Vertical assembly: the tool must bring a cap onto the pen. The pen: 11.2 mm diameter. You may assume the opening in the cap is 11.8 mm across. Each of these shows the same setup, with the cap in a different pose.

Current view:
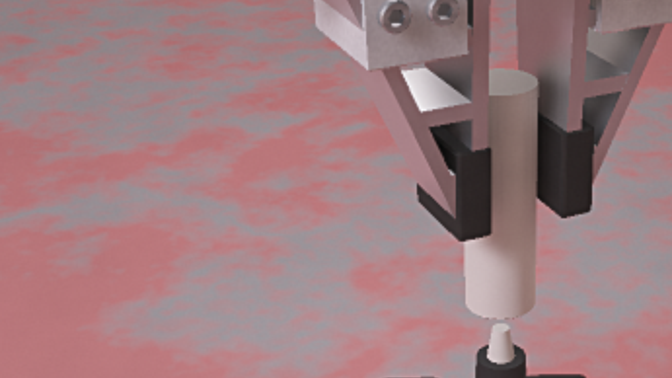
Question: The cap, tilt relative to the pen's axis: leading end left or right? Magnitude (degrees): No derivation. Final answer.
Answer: 0 deg

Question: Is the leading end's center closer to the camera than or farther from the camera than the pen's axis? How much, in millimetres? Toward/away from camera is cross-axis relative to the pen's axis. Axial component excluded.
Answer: 0 mm

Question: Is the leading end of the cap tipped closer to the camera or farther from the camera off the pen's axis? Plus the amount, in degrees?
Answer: 0 deg

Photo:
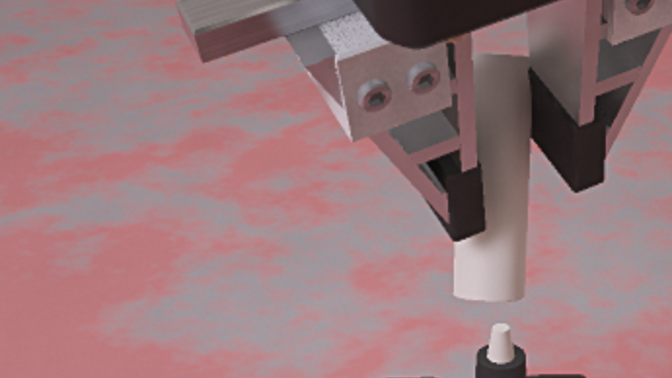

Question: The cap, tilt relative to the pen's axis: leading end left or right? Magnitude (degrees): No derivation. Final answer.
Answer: left, 2 deg

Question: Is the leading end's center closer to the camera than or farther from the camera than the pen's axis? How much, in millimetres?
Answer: closer, 4 mm

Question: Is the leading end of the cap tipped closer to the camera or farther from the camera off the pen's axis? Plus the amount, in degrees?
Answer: closer, 22 deg

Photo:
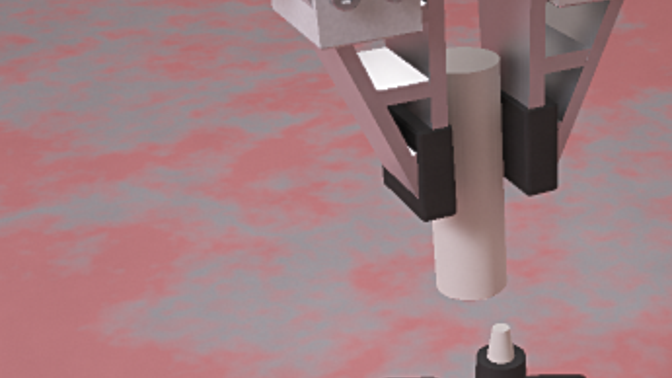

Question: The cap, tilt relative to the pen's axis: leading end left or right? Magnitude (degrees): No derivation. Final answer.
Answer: right, 2 deg

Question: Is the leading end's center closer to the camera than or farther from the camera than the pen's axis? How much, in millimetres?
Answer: farther, 1 mm

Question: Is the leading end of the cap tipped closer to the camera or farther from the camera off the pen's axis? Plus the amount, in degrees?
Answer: 0 deg

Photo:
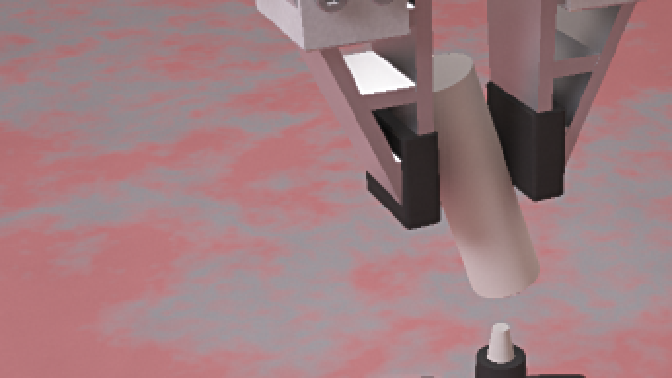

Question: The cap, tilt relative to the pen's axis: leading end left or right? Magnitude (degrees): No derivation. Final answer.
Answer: right, 16 deg

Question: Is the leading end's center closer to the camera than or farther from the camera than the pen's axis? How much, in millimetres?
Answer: farther, 1 mm

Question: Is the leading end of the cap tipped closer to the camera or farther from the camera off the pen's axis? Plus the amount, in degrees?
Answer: farther, 7 deg

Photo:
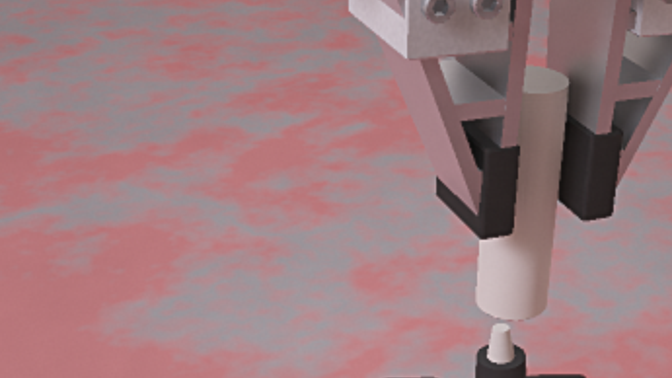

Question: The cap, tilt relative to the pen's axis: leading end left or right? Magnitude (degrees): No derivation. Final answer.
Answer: left, 4 deg

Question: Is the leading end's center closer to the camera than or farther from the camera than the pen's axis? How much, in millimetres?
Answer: closer, 4 mm

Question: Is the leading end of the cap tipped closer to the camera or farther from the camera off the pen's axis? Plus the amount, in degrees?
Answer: 0 deg

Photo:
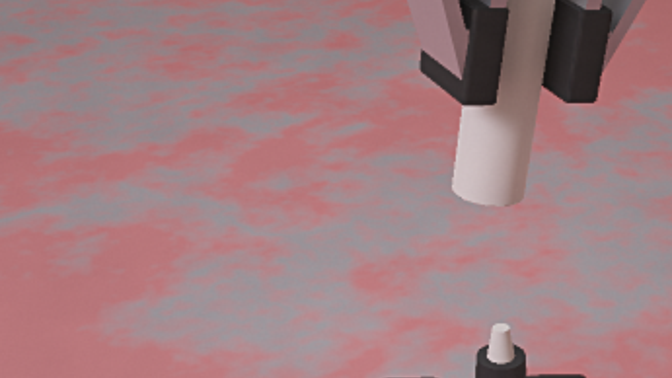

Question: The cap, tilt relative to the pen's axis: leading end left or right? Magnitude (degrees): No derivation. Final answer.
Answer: left, 8 deg

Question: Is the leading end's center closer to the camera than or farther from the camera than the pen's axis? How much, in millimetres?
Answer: farther, 4 mm

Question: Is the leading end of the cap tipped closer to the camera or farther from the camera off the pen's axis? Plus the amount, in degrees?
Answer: closer, 3 deg

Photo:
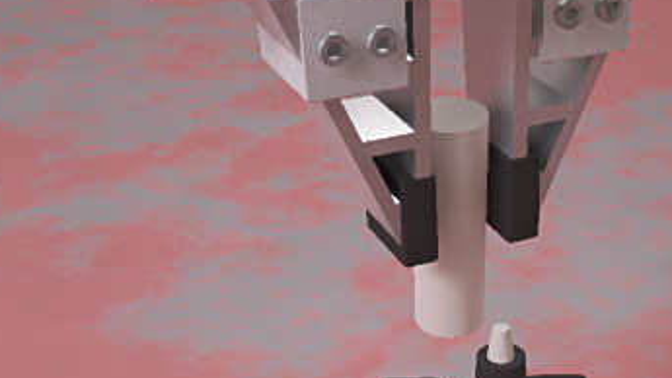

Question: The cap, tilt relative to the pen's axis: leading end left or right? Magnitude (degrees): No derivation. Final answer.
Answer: left, 2 deg

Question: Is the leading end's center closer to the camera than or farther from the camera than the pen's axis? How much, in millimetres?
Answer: farther, 3 mm

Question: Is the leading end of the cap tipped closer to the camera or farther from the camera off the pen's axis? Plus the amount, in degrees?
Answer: farther, 6 deg

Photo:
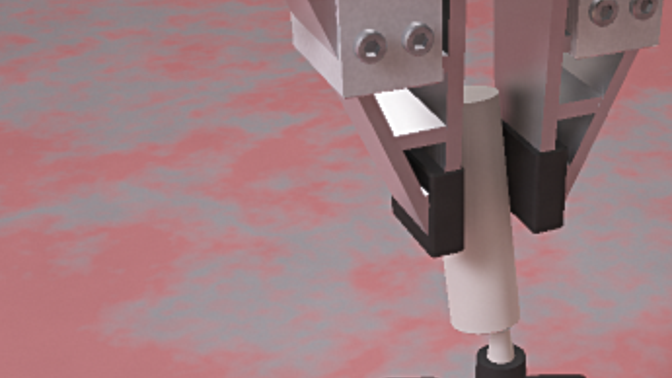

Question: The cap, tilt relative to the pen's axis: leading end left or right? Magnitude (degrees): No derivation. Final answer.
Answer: right, 5 deg

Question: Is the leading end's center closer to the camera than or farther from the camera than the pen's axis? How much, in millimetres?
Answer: 0 mm

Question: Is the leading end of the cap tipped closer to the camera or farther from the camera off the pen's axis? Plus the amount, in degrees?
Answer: closer, 7 deg
